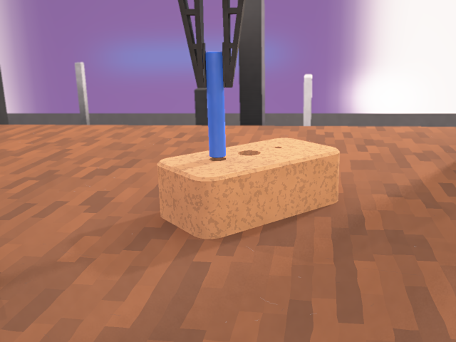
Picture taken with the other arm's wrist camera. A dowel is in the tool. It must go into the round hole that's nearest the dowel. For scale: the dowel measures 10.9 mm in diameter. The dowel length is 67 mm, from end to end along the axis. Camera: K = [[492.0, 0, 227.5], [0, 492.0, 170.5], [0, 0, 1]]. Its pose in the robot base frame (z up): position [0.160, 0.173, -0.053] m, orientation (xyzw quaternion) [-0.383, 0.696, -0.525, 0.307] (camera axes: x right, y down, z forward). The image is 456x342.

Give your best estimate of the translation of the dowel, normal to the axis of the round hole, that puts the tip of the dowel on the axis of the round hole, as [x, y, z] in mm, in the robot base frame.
[-0.1, 0.1, 0.0]

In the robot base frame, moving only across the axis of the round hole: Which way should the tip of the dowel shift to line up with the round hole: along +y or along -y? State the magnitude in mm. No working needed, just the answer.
+y, 0.1 mm

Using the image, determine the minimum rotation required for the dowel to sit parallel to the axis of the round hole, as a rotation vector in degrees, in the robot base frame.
[0, 0, 0]

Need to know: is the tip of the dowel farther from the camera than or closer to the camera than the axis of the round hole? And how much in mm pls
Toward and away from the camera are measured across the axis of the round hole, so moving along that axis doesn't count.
Unclear from this view: somewhere between 10.0 mm closer and 2.0 mm farther. A closer look or another angle would help.

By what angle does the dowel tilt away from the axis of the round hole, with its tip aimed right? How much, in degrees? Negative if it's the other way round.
0

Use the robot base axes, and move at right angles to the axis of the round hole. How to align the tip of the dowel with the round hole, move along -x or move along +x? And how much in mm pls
-x, 0.1 mm
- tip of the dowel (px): (217, 156)
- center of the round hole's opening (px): (217, 159)
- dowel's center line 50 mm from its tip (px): (215, 78)
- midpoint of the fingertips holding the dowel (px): (215, 87)
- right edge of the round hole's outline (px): (226, 158)
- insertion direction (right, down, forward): [0.03, 0.97, 0.26]
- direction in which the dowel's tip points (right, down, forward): [0.03, 0.96, 0.27]
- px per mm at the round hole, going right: 1.5
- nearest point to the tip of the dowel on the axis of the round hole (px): (217, 156)
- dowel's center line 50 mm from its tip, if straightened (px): (215, 78)
